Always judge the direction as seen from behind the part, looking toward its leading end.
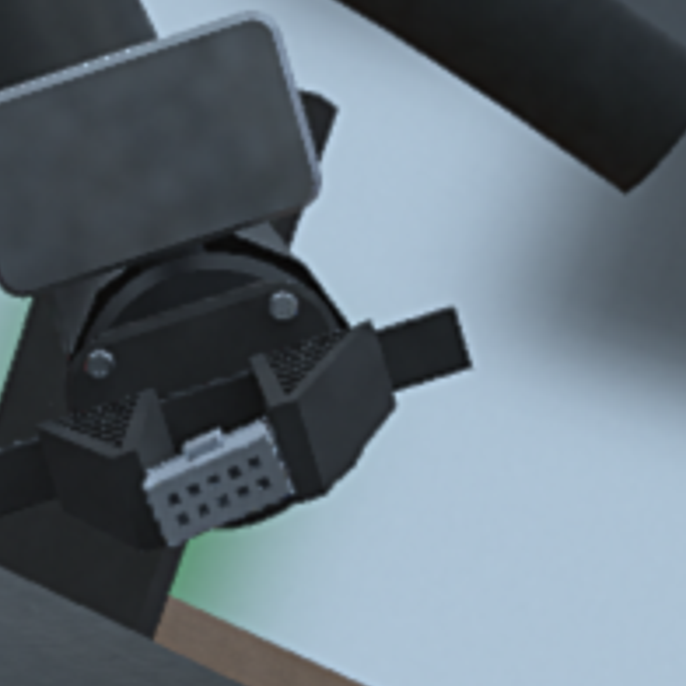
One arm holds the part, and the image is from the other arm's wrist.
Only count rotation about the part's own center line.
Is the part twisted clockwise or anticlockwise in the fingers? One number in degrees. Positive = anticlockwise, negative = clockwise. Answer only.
-7

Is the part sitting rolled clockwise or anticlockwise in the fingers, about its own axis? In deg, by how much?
Clockwise, 7 deg
